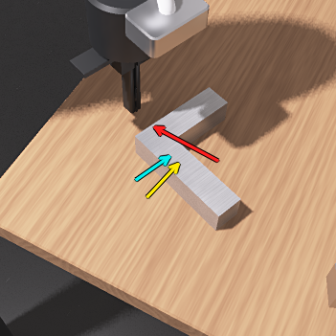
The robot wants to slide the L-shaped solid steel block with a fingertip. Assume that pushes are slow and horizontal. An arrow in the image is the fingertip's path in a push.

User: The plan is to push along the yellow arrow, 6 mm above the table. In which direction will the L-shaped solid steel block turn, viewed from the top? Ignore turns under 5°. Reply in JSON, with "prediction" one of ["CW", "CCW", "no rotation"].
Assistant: {"prediction": "no rotation"}
